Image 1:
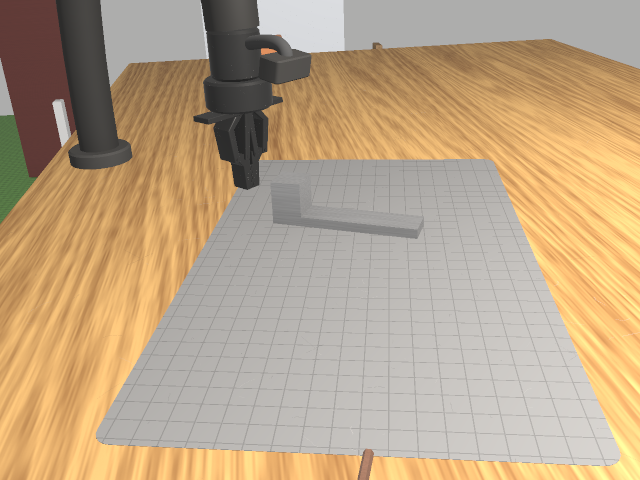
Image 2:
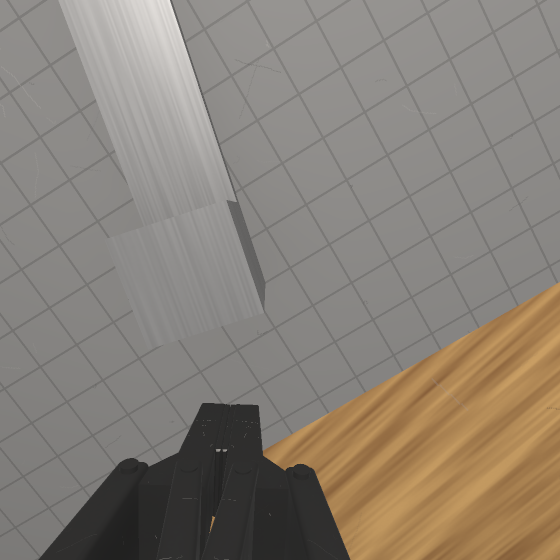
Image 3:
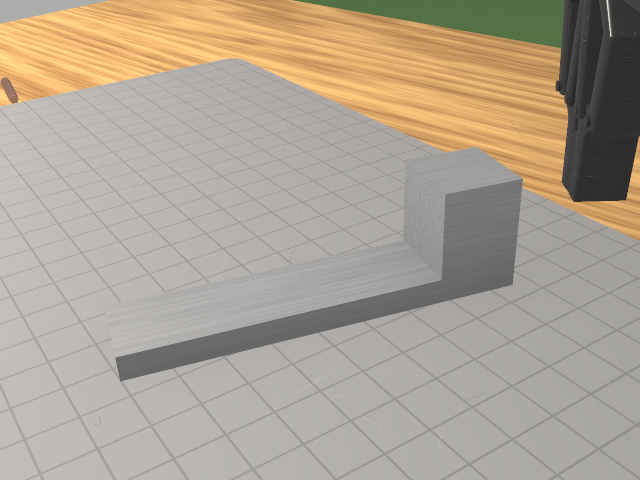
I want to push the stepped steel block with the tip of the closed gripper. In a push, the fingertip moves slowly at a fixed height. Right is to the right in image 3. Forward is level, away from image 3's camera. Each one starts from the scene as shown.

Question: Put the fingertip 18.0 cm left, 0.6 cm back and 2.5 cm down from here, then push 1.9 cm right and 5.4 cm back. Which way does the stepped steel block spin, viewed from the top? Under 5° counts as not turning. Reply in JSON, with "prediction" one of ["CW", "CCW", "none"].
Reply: {"prediction": "CCW"}

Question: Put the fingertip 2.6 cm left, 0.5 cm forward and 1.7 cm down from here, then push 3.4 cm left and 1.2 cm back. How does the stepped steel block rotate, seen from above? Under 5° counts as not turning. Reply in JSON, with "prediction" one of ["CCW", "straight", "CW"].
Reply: {"prediction": "straight"}

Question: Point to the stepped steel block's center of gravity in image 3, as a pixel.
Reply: (376, 259)
